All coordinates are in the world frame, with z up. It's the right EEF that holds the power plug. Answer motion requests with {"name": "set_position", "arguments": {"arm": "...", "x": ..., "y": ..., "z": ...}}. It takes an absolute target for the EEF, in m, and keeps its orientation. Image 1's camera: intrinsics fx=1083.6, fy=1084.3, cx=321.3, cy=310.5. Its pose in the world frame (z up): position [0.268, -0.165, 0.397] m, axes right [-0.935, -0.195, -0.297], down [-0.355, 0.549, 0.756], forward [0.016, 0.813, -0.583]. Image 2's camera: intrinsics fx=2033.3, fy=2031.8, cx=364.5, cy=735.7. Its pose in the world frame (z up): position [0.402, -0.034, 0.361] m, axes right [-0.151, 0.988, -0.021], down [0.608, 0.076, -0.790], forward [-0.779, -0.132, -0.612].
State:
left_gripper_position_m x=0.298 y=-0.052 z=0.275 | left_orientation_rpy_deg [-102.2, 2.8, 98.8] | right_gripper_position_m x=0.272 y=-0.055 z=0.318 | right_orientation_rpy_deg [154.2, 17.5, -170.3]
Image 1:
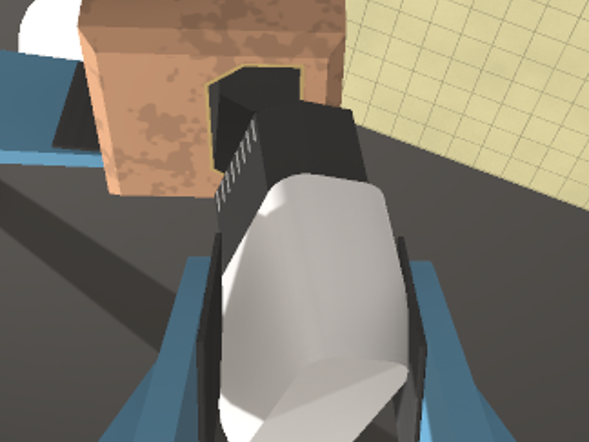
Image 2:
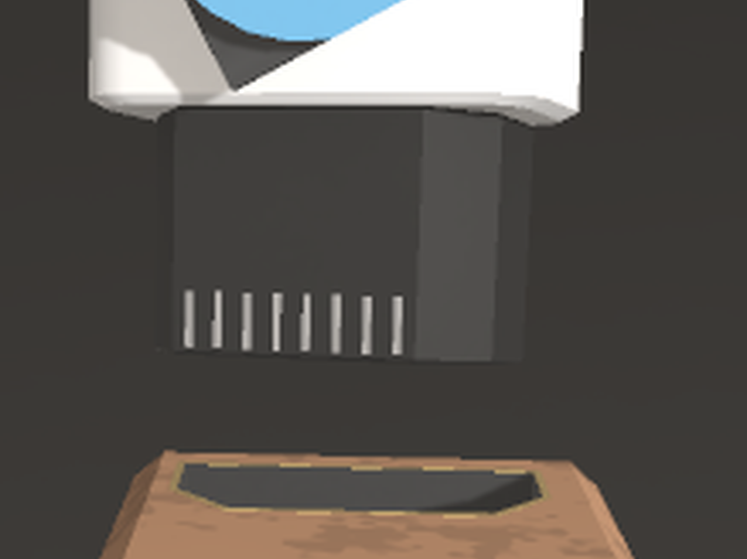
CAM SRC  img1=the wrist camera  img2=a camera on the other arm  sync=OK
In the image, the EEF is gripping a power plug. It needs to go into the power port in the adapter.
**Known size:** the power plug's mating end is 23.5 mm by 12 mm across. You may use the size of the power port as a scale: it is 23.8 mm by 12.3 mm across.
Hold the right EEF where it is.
{"name": "set_position", "arguments": {"arm": "right", "x": 0.272, "y": -0.055, "z": 0.318}}
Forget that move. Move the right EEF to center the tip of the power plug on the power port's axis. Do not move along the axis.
{"name": "set_position", "arguments": {"arm": "right", "x": 0.275, "y": -0.052, "z": 0.319}}
